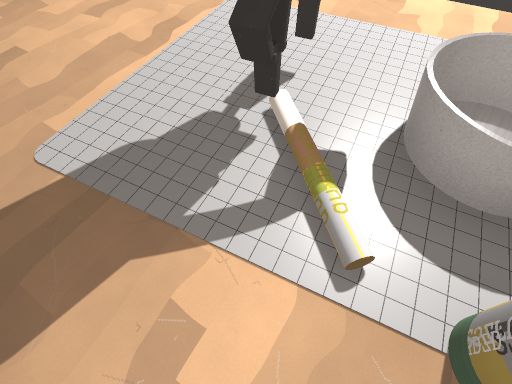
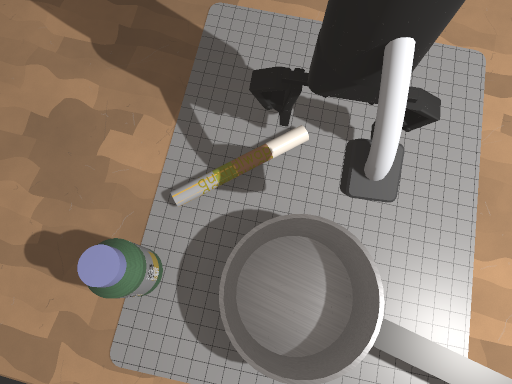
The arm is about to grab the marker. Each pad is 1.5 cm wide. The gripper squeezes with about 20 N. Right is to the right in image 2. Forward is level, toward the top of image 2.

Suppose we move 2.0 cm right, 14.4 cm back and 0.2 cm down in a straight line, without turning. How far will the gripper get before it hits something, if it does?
About 8.9 cm
